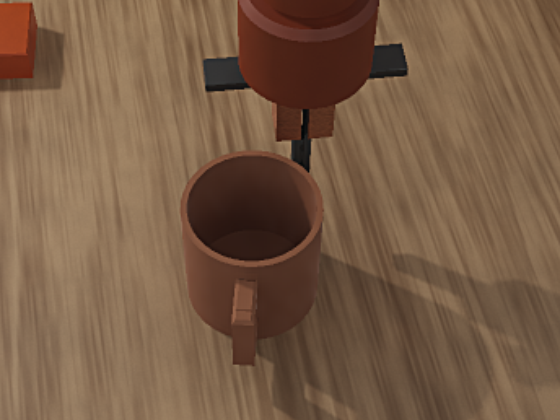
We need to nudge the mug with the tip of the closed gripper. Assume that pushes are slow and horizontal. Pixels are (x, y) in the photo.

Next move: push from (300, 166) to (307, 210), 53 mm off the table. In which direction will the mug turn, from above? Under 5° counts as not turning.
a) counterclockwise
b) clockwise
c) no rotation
b
